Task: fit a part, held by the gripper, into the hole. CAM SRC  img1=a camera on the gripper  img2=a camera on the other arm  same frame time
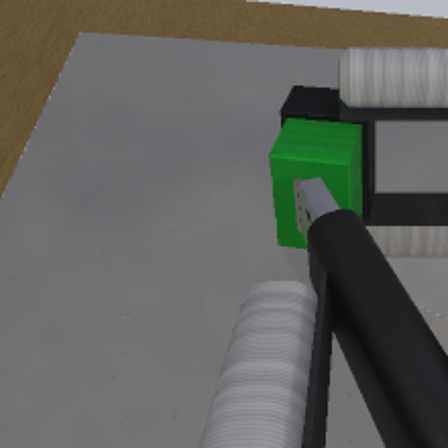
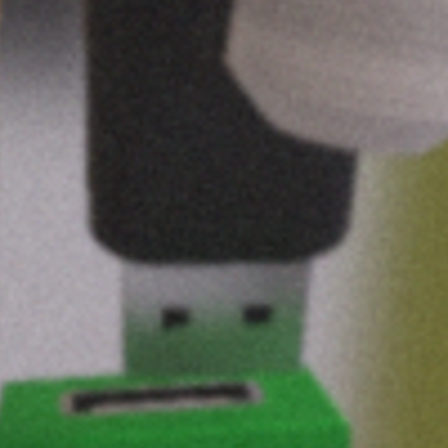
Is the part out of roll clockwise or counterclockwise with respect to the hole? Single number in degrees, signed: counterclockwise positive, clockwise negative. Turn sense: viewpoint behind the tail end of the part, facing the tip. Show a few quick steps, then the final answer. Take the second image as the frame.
Across its tip, its midline runs from (121, 357) to (296, 351)
Matched to the hole, that would run from (121, 356) to (296, 351)
So it's rolled about 0°
Final answer: 0

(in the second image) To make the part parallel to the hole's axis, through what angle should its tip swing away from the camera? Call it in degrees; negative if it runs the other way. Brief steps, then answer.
If it were straight, the part would be seen about 77° from end-on
It's seen about 44° from end-on
Its tail end leans 77 - 44 = 33° towards the camera, so its tip points away from the camera
Final answer: -33

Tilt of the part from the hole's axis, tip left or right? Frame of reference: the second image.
Left
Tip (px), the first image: (311, 205)
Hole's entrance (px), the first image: (311, 207)
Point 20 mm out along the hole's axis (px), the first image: (282, 290)
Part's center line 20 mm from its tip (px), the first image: (351, 281)
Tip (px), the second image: (209, 354)
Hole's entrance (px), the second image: (160, 397)
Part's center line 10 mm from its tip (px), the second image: (215, 242)
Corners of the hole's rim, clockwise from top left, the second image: (72, 394), (245, 383), (253, 401), (72, 412)
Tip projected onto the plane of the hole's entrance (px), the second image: (211, 397)
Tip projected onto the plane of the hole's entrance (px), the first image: (314, 194)

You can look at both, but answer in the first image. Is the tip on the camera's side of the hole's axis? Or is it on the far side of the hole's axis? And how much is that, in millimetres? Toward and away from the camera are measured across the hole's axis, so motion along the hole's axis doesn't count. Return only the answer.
3.5 mm to the camera's side

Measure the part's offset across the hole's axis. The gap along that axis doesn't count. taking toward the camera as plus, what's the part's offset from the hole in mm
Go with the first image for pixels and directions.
+3.5 mm

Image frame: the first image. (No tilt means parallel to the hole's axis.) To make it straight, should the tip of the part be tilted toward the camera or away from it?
The tip should be tilted 13° toward the camera.
